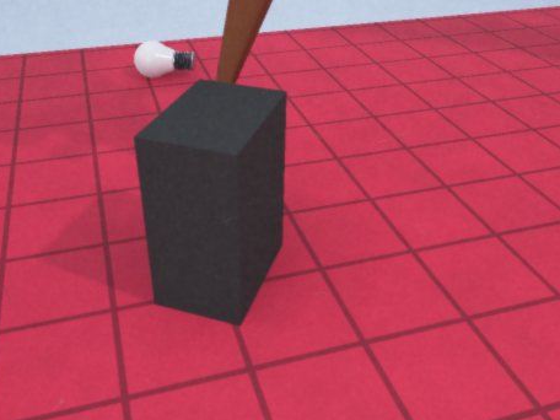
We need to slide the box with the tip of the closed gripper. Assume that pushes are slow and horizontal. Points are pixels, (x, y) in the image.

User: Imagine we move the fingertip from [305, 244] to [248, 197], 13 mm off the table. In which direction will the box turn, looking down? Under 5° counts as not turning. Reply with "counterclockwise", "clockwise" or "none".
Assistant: counterclockwise
